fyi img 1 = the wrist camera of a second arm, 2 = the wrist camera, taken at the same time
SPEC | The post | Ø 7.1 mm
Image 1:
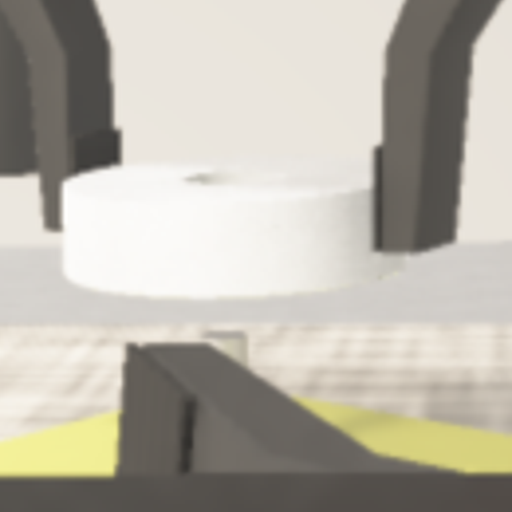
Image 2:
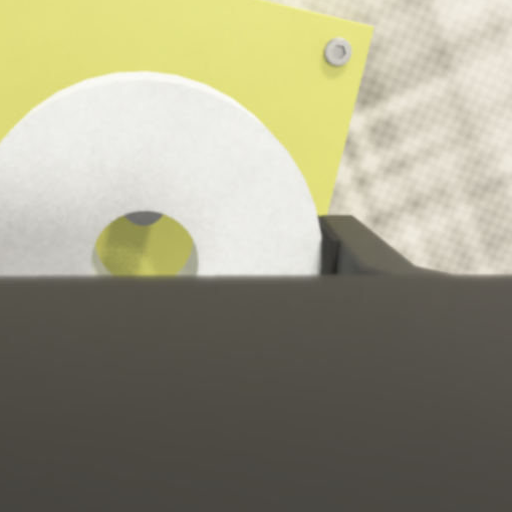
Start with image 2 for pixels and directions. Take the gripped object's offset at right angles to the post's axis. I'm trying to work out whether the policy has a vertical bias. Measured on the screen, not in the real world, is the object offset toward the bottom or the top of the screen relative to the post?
Bottom

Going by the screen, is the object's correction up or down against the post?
The correction is up on the screen.

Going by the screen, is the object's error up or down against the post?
The error is down on the screen.
